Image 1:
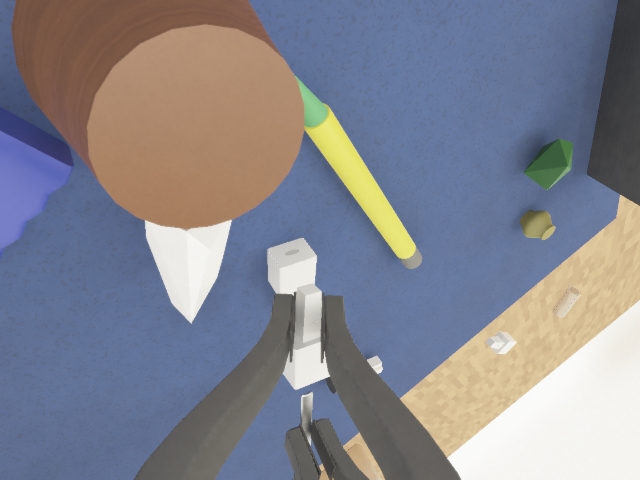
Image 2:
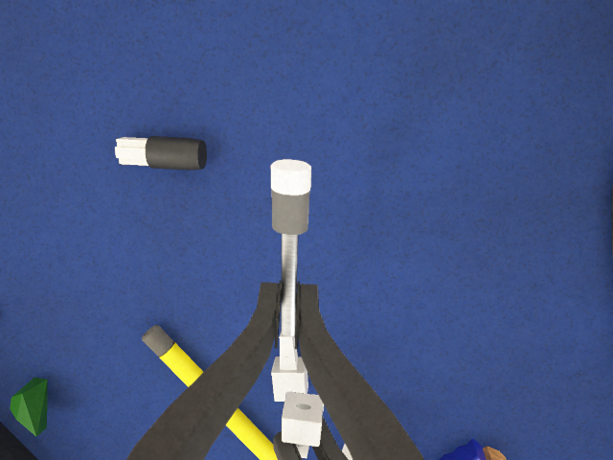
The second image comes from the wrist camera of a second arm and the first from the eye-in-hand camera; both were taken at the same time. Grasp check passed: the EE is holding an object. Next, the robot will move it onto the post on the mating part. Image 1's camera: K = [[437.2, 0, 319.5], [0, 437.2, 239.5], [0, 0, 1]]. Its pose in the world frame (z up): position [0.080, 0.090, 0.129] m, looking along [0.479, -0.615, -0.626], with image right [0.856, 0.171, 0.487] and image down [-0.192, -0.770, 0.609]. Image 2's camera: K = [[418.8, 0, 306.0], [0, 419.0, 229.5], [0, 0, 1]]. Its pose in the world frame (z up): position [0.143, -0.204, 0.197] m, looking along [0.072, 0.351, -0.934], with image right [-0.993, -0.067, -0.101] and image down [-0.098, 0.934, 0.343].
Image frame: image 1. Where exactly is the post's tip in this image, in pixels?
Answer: [307, 393]

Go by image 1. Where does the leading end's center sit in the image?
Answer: [306, 372]

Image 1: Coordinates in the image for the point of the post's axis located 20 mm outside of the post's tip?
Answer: [308, 360]

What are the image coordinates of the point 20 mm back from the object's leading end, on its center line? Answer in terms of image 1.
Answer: [307, 332]

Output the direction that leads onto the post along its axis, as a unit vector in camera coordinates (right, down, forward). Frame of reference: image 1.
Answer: [-0.04, 0.90, 0.43]

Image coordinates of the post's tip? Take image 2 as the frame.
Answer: [287, 334]

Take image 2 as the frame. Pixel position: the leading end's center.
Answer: [303, 406]

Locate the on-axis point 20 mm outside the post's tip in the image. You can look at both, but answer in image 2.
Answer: [287, 363]

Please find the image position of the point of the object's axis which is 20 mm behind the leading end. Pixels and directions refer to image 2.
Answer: [302, 430]

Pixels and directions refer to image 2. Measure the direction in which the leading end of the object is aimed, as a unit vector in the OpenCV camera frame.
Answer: [0.04, -0.81, -0.58]

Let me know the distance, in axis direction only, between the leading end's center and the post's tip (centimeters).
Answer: 2.95 cm

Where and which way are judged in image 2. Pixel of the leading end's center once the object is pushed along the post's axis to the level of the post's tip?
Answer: [305, 365]

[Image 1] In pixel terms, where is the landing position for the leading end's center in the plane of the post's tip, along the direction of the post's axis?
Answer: [304, 423]

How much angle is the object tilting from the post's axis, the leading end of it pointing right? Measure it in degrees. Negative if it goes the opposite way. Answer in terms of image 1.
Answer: 0

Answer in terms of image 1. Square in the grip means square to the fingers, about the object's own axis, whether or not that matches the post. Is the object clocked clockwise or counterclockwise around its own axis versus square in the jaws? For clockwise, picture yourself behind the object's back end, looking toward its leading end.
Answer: counterclockwise

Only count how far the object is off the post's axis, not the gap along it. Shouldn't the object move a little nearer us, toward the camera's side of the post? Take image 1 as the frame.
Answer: No

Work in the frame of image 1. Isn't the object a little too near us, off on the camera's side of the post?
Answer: Yes

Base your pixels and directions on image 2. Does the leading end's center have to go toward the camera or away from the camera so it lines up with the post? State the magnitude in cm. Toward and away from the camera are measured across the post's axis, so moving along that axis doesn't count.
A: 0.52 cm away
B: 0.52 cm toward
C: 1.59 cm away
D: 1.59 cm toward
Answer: C

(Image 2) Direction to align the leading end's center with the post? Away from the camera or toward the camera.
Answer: away
